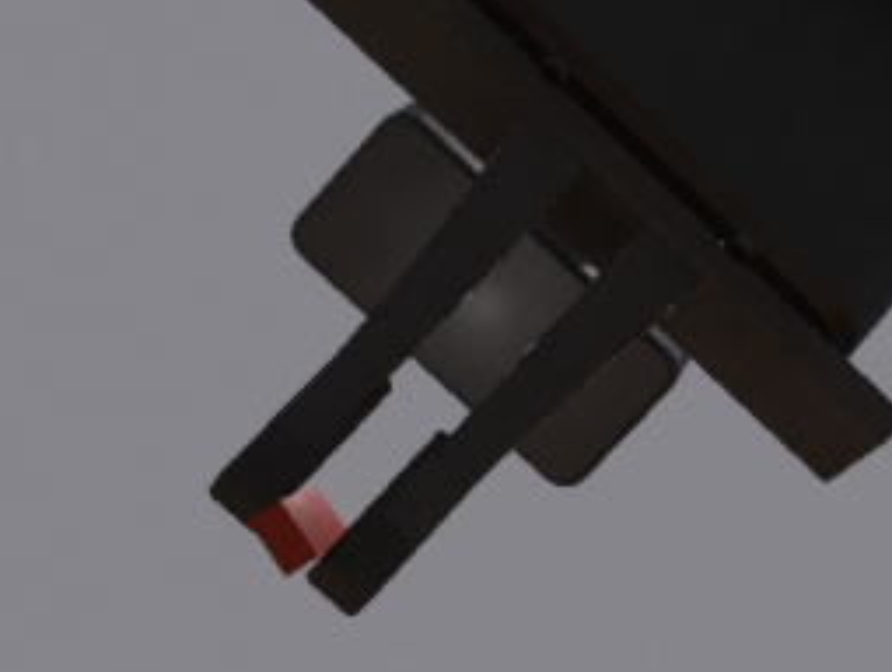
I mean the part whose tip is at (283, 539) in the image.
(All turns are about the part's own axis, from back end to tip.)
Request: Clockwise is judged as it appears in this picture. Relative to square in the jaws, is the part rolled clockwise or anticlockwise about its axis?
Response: Clockwise
